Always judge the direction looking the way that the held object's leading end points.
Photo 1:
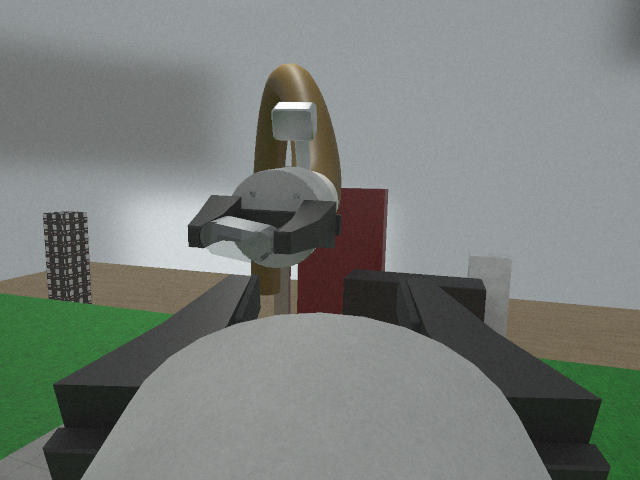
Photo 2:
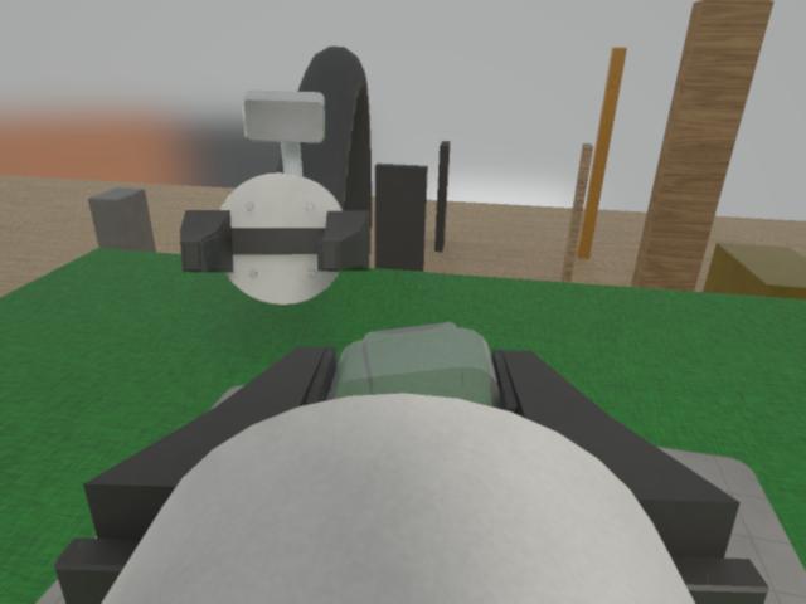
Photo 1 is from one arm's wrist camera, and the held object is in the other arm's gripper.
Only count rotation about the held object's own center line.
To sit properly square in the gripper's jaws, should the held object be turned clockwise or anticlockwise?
Clockwise
